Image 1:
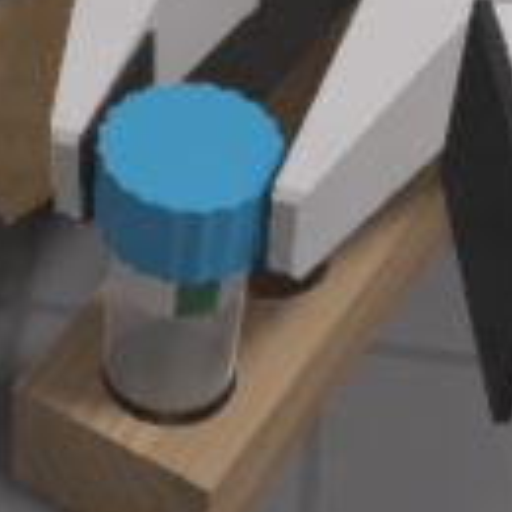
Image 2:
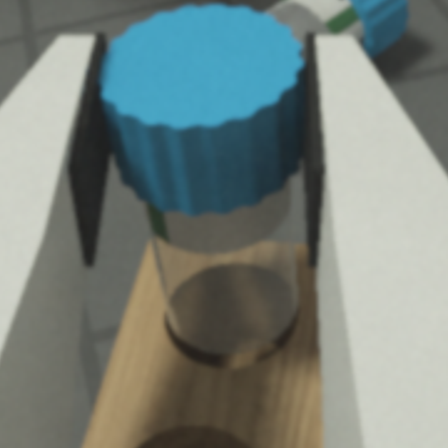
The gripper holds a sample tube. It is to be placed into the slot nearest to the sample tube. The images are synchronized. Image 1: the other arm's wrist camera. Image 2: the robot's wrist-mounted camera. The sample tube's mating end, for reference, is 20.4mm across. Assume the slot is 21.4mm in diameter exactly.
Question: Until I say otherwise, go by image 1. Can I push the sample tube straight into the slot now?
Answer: Yes. It's lined up and straight, so slide it straight in.
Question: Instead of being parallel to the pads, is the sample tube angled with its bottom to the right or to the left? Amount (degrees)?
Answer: left, 4°
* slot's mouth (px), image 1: [168, 373]
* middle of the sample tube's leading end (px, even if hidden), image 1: [168, 363]
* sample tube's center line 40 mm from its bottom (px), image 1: [187, 179]
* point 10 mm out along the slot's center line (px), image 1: [173, 331]
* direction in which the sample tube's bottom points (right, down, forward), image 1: [-0.06, 0.64, 0.76]
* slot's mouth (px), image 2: [231, 313]
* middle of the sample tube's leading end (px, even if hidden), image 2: [232, 305]
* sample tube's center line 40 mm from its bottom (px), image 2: [204, 102]
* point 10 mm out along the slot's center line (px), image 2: [225, 271]
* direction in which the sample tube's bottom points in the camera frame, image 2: [0.04, 0.70, 0.71]
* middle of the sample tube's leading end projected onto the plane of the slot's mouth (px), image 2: [233, 313]
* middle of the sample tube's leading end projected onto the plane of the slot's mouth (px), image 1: [167, 372]
